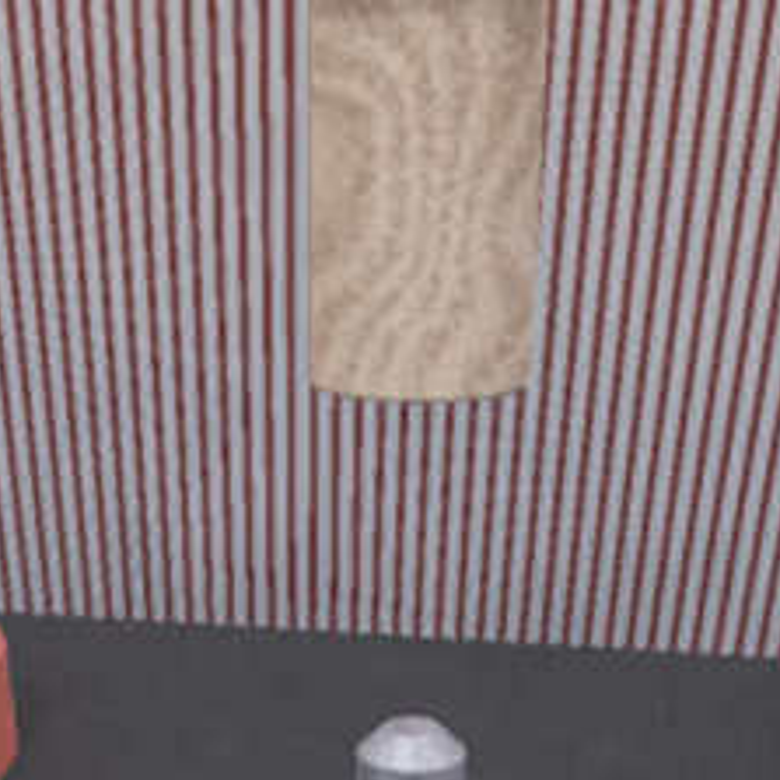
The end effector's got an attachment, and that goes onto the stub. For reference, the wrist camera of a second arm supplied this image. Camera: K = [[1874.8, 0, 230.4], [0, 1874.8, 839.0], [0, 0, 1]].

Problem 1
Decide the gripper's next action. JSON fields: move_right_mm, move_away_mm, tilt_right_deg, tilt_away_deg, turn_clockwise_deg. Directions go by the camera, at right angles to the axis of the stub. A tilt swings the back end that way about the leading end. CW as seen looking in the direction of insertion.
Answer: {"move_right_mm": 0.0, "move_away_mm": 0.0, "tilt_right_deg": 0, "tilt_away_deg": 0, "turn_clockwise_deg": 0}
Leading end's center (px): [420, 383]
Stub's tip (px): [411, 727]
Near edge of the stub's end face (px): [411, 737]
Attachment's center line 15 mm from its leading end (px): [426, 128]
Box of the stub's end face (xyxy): [383, 717, 440, 737]
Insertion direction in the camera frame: [0.02, 0.91, 0.40]
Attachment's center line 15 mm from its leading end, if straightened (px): [426, 128]
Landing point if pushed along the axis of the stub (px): [411, 727]
